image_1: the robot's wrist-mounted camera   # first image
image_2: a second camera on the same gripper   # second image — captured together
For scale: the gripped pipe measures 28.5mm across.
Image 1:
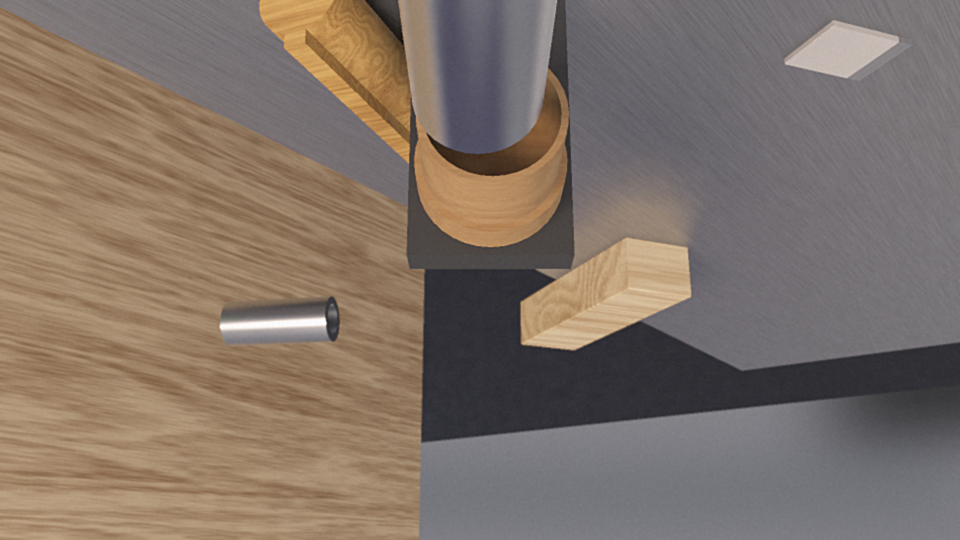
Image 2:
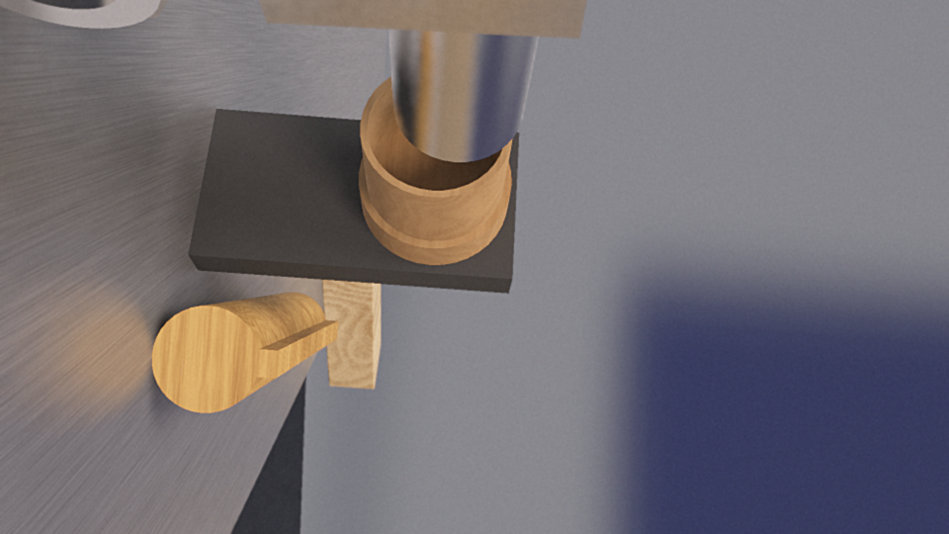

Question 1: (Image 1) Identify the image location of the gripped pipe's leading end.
[477, 94]
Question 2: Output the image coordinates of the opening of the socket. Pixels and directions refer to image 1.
[492, 112]
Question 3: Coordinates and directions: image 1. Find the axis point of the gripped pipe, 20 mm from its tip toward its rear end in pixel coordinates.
[477, 42]
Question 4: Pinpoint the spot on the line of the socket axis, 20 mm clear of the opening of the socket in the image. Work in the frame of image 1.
[493, 67]
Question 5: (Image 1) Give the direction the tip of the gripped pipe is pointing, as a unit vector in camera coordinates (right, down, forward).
[0.00, 0.33, 0.95]
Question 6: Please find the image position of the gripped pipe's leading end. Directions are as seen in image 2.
[458, 104]
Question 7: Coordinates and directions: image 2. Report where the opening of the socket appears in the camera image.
[436, 128]
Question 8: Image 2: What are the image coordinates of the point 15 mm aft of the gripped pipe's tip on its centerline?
[461, 64]
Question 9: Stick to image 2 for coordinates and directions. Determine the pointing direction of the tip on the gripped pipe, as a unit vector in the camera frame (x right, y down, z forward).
[-0.05, 0.37, 0.93]
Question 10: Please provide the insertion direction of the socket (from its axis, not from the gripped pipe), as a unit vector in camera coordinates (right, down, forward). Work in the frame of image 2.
[-0.05, 0.37, 0.93]
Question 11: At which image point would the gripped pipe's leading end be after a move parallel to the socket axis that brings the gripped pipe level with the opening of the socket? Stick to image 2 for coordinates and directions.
[456, 142]
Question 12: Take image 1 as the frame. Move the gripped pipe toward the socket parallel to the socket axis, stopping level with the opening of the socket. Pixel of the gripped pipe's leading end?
[477, 130]
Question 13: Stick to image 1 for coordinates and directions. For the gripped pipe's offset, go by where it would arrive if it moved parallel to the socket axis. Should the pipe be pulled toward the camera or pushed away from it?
pushed
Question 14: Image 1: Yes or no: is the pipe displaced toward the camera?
Yes
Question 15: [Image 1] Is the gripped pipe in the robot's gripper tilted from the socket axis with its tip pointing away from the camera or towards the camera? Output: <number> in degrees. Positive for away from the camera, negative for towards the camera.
0
